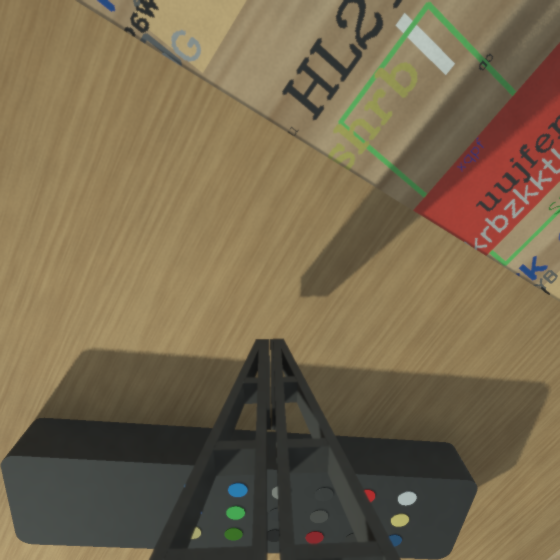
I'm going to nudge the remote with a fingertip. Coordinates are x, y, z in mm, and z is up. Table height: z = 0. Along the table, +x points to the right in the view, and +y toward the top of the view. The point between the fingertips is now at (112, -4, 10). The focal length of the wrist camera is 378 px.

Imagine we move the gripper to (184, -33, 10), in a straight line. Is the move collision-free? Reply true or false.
true

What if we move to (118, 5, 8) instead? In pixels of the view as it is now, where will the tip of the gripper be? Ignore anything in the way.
(286, 323)

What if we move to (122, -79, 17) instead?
(298, 522)

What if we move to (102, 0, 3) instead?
(239, 328)
